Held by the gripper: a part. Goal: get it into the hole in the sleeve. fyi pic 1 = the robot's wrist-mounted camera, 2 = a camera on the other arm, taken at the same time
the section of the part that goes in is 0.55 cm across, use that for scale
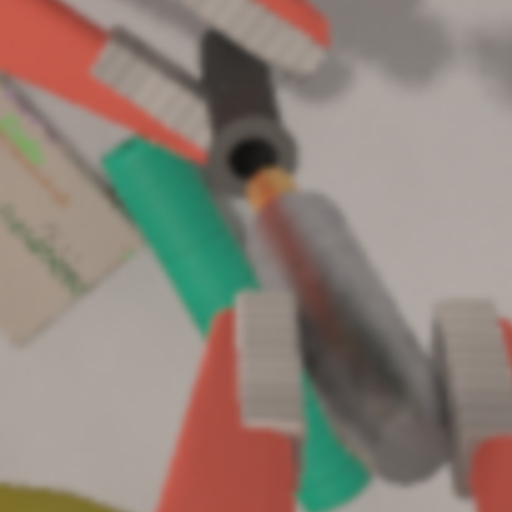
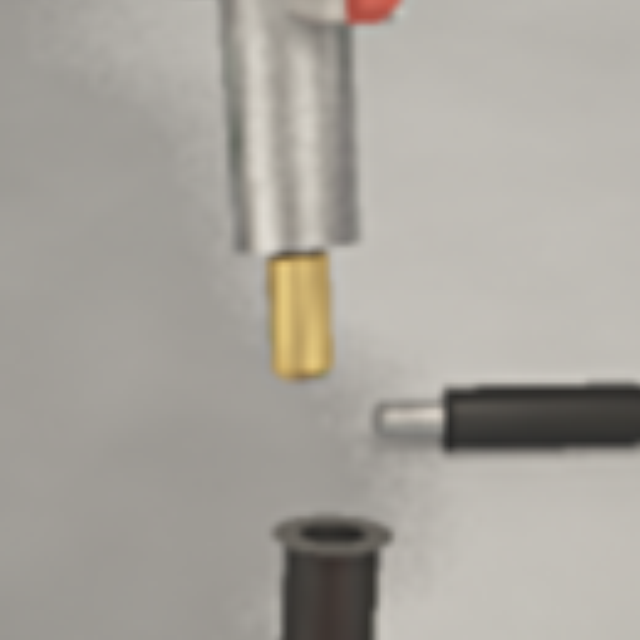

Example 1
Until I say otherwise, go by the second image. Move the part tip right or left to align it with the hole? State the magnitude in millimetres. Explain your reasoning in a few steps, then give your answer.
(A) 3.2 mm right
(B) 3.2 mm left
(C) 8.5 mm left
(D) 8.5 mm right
Tip at (303, 377), hole at (332, 534)
Gap along the axis ≈ 14.8 mm
Pushed straight in, it lands at (296, 540)
Its miss has a component of 35.8 px left
Scale that way ≈ 11.14 px/mm
Offset = 35.8 / 11.14 = 3.2 mm
=> A
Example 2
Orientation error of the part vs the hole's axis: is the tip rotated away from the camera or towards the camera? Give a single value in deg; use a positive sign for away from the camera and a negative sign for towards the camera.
-7
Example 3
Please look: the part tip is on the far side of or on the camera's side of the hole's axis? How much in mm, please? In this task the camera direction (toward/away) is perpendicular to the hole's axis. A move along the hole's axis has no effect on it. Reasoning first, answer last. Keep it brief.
The second image: tip at (303, 377), hole at (332, 534)
The first image: tip at (269, 187), hole at (252, 159)
Let g be the gap along the axis, d the offset away from the second image's camera, and s the offset to the right in the second image
s ≈ -3.2 mm
In the second image it looks 13.4 mm out along the axis: 0.95 g + 0.31 d = 13.4
In the first image it looks 1.2 mm across the axis (right is positive): 0.61 d - 0.8 s = 1.2
Solving: g = 14.8 mm, d = -2.2 mm
=> camera's side, 2.2 mm
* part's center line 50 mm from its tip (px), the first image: (408, 446)
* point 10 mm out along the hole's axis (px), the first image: (260, 198)
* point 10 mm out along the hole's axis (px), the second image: (338, 426)
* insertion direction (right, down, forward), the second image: [0.00, 0.91, 0.42]
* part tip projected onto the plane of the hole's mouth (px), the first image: (257, 129)
